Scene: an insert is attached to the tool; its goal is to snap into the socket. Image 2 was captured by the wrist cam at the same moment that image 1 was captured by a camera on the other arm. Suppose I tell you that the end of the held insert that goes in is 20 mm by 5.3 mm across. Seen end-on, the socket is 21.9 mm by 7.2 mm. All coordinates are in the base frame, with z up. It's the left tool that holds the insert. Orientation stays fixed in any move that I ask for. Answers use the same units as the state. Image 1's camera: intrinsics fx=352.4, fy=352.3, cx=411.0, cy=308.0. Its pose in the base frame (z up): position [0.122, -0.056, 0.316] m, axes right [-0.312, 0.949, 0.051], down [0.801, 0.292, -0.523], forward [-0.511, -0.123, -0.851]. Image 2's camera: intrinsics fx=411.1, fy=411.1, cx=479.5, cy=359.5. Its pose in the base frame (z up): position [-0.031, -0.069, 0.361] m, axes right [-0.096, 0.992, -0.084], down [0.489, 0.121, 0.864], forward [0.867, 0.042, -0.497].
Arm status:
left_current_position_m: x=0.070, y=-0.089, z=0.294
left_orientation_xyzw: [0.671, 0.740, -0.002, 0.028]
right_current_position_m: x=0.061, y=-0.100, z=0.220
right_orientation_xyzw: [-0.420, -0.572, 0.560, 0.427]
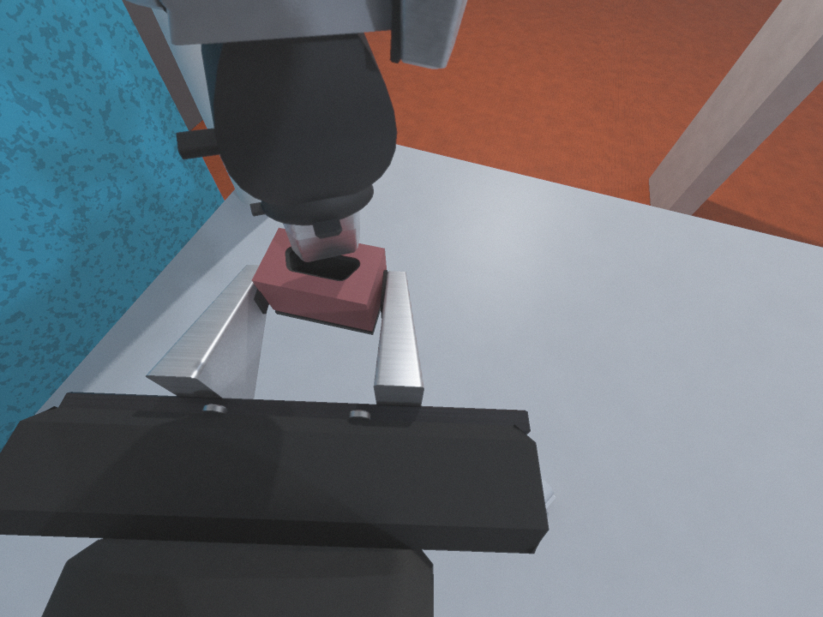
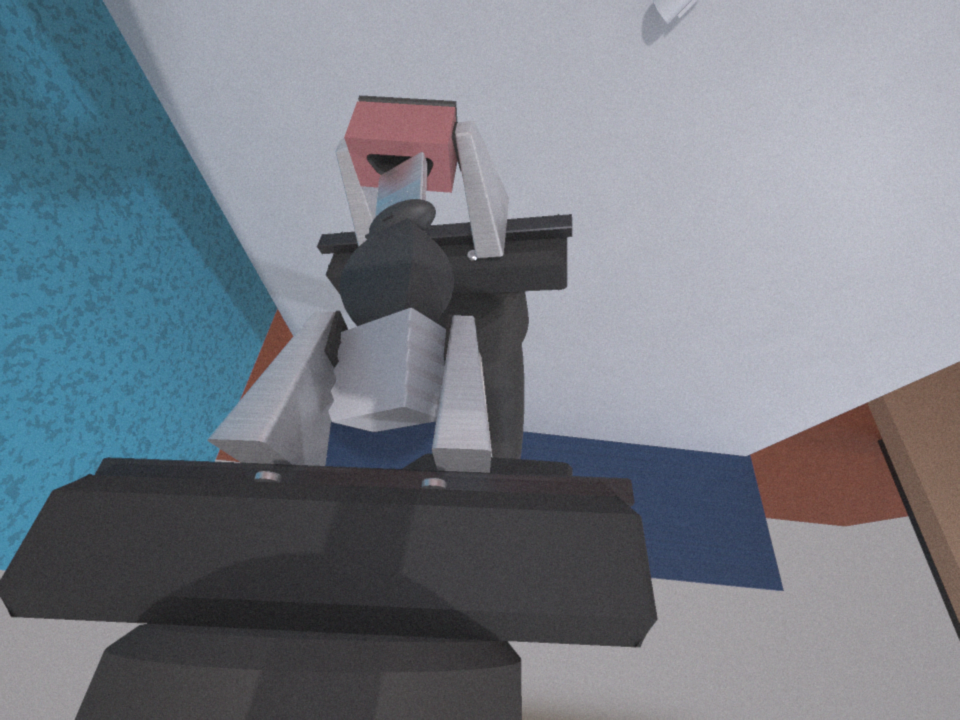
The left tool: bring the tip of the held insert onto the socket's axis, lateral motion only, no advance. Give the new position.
x=0.073, y=-0.092, z=0.294

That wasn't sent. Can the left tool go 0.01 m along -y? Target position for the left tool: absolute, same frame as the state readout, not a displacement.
x=0.070, y=-0.099, z=0.294
